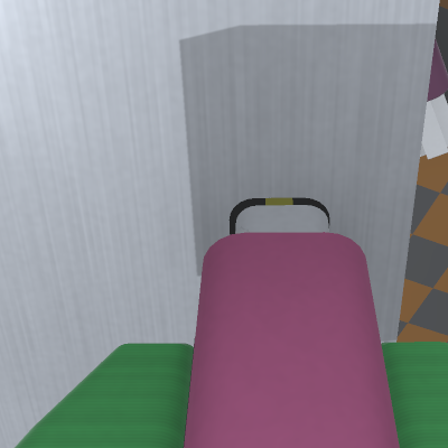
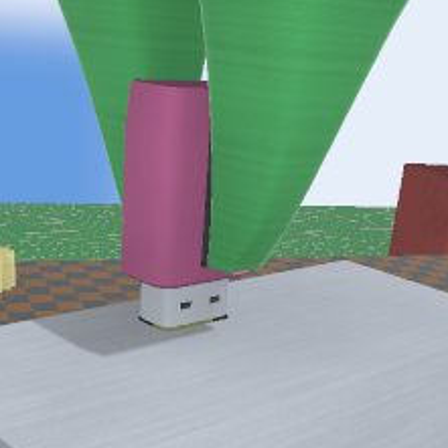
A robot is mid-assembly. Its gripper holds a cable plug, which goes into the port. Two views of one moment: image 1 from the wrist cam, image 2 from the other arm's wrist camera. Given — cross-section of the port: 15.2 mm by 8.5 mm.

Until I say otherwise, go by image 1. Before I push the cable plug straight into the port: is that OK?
Yes. It's lined up and straight, so slide it straight in.
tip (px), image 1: (281, 270)
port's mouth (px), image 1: (279, 268)
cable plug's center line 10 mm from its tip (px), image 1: (284, 354)
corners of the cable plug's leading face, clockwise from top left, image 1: (235, 203), (329, 203), (322, 329), (239, 329)
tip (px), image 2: (183, 315)
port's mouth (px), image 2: (183, 317)
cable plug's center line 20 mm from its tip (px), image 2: (191, 196)
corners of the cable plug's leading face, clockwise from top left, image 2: (135, 316), (200, 302), (230, 315), (165, 330)
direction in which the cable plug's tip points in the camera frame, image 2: [-0.08, 0.90, 0.43]
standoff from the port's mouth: 0.2 mm
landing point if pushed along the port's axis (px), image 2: (183, 316)
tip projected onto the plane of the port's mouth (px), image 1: (281, 269)
